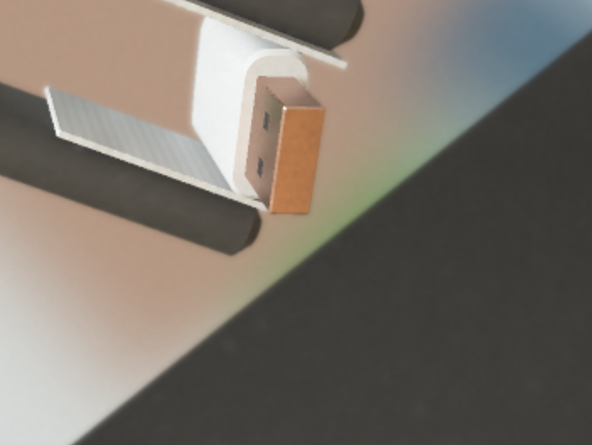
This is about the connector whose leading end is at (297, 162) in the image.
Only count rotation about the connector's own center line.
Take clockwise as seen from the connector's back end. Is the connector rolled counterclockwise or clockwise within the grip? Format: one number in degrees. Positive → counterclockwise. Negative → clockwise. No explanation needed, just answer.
-18.5

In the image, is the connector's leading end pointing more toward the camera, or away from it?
Toward

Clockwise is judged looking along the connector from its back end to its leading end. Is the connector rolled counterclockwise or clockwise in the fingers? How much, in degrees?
Clockwise, 18.5 deg

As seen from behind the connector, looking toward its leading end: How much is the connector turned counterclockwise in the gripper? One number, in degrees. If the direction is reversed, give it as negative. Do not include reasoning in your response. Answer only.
-18.5
